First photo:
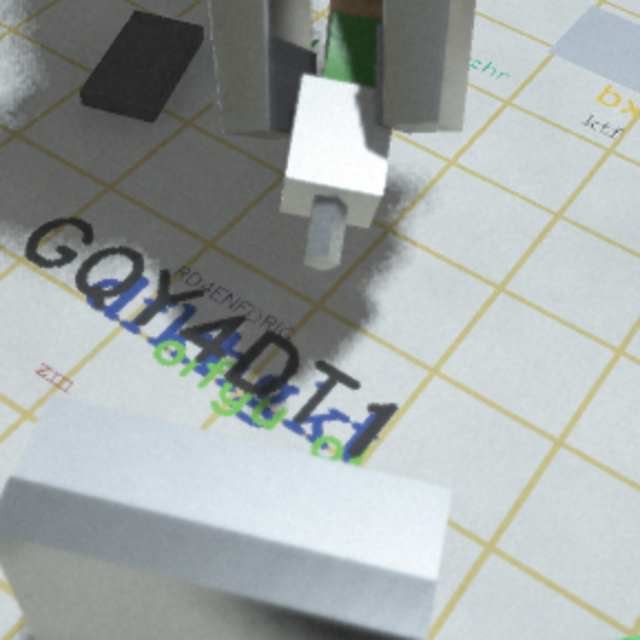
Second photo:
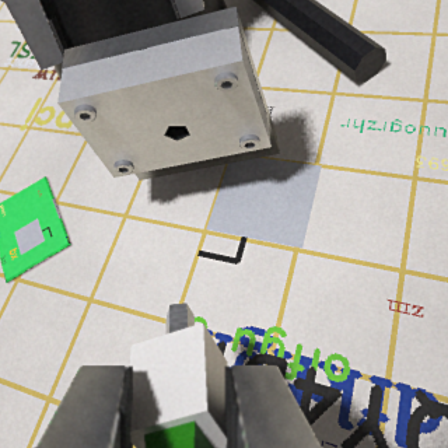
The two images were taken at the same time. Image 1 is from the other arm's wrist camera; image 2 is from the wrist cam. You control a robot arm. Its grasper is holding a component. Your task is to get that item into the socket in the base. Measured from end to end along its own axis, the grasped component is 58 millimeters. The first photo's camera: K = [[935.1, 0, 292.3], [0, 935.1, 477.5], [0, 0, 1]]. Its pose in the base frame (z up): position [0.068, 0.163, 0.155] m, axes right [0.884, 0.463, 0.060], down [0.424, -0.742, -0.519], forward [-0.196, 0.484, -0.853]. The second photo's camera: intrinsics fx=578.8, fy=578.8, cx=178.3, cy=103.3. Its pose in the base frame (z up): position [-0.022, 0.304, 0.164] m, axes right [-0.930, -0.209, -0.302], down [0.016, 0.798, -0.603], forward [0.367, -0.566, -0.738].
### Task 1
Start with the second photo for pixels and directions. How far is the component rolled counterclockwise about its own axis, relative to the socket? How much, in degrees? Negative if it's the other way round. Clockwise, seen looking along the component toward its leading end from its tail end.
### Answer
7

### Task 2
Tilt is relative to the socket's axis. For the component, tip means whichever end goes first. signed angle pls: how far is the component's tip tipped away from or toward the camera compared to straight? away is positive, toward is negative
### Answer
+22°

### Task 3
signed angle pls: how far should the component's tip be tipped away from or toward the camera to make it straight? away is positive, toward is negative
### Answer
-22°

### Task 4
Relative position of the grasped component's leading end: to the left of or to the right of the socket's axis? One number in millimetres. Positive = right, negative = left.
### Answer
0

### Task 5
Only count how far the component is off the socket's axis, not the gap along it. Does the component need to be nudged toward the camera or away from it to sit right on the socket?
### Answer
Away from it

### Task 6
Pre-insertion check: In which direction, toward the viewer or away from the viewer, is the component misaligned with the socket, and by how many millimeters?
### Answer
Toward the viewer, 2 mm
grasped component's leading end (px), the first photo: [319, 262]
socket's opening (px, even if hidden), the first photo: [238, 528]
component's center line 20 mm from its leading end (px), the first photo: [336, 154]
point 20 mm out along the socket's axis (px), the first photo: [273, 416]
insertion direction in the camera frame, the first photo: [-0.24, 0.82, -0.52]
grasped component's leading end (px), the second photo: [179, 311]
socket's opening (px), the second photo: [177, 132]
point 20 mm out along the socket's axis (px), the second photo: [178, 194]
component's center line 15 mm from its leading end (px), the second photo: [179, 371]
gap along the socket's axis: 51 mm
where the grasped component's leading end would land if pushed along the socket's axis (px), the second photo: [175, 129]
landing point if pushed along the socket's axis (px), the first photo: [238, 522]

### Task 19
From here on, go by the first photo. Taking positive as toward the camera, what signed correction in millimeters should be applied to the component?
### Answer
-2 mm
